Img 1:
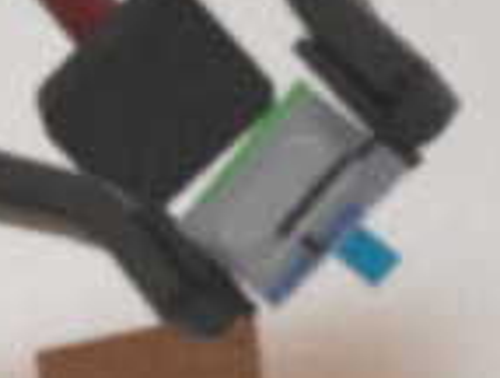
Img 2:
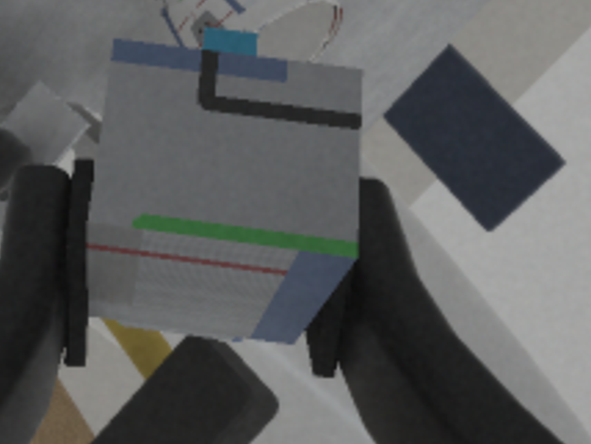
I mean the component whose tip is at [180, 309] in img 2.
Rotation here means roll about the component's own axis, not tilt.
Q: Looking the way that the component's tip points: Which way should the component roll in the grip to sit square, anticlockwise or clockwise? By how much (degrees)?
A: 6° anticlockwise
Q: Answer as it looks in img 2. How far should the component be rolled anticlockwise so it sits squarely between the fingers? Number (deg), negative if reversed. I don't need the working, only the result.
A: 6
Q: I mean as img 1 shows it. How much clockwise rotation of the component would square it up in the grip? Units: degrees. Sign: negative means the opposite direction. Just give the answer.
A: 6
